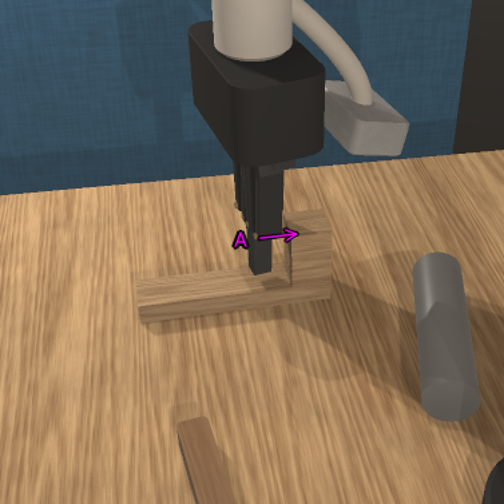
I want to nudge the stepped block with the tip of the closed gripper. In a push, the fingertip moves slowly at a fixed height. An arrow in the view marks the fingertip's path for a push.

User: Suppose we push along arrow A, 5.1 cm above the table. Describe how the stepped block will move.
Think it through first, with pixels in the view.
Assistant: The push goes from (259, 238) to (296, 233).
In the view, it goes mostly right.
The center of mass is at (261, 273). Projected to the push's height, it's at (260, 237).
The push's line passes through the center of mass.
Pushing right, through the center of mass, slides it with almost no turn.
Answer: It slides along with almost no turn.
